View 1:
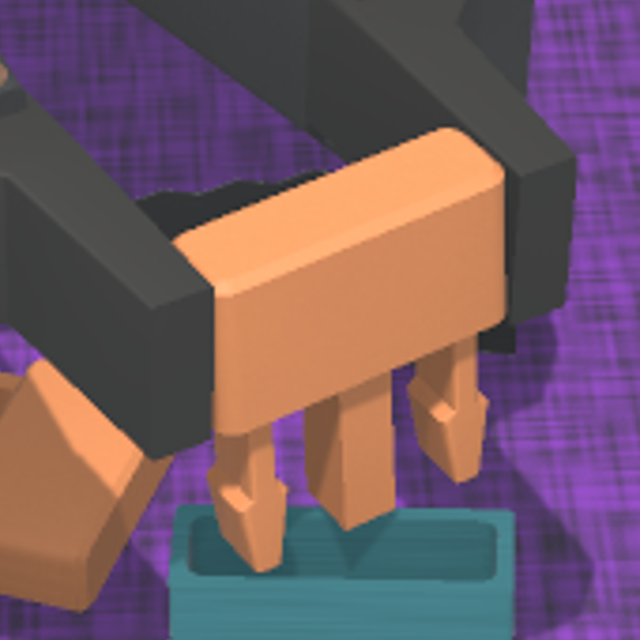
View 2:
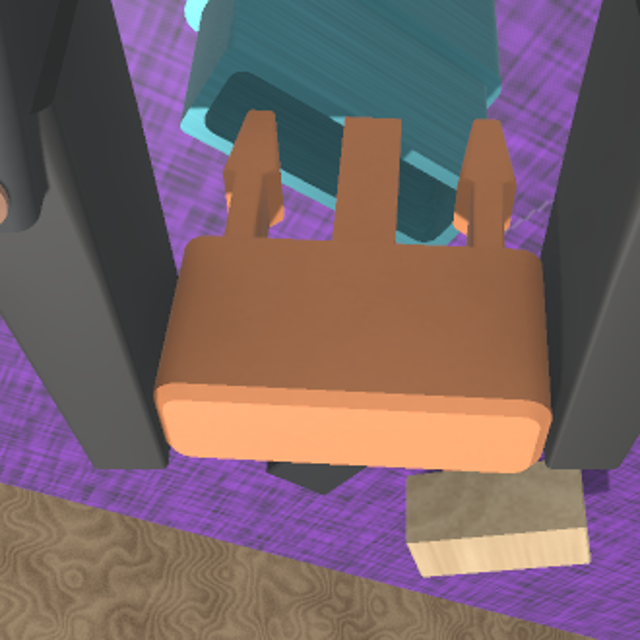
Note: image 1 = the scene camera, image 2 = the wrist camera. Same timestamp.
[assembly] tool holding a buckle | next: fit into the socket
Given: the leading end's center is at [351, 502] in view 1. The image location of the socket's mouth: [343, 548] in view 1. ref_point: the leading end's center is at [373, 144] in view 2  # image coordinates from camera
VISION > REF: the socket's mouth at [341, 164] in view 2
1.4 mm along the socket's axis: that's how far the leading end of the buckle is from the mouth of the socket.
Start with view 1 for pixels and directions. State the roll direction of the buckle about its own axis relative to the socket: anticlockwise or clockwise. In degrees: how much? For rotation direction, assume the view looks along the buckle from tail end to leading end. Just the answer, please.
34 degrees anticlockwise

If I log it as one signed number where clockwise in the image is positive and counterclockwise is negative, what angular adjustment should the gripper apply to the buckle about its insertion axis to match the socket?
34°

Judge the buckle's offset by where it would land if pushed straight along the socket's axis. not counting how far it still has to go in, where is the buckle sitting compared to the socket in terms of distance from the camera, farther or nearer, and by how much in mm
farther, 5 mm

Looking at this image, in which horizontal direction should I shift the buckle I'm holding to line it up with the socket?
To the left.

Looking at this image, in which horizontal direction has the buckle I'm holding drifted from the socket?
To the right.

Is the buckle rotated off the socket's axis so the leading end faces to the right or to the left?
right

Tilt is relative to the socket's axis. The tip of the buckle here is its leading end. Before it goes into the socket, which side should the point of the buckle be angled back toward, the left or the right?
It should be angled back toward the left.
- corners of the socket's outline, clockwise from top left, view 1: [191, 514], [497, 520], [497, 581], [185, 575]
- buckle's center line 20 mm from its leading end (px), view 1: [344, 349]
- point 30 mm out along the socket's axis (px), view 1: [343, 314]
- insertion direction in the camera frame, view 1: [-0.02, 0.77, 0.64]
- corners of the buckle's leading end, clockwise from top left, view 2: [246, 109], [501, 119], [492, 177], [253, 167]
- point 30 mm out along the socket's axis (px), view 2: [329, 381]
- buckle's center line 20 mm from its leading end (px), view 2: [362, 282]
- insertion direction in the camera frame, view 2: [0.03, -0.85, 0.53]
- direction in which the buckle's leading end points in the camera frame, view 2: [0.06, -0.84, 0.54]
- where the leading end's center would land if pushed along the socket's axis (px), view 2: [373, 135]
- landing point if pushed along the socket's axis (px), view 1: [351, 512]

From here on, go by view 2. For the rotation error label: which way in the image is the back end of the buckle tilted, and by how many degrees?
Left, 2°

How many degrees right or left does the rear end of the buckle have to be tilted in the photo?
2° right.
